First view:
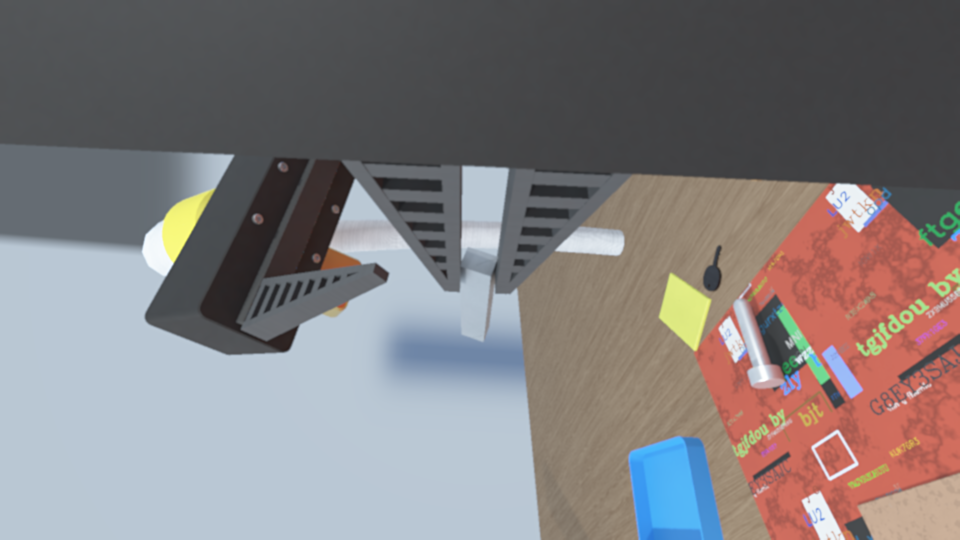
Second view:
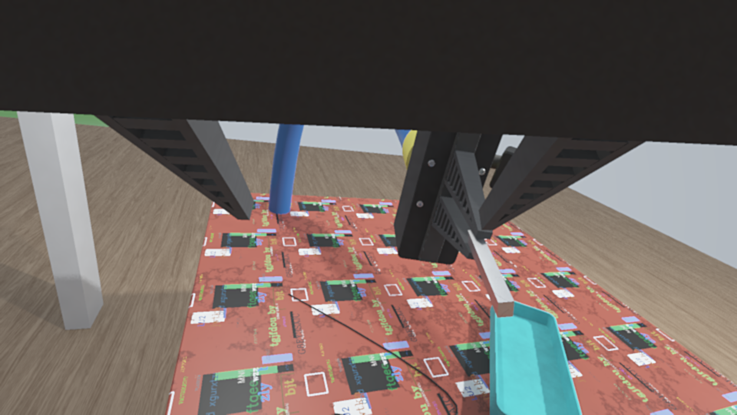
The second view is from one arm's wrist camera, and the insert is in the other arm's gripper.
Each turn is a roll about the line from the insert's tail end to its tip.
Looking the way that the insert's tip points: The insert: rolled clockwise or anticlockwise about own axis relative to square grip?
clockwise
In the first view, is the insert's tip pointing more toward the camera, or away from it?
away
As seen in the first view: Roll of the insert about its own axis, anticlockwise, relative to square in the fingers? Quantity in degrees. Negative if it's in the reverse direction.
-18.1
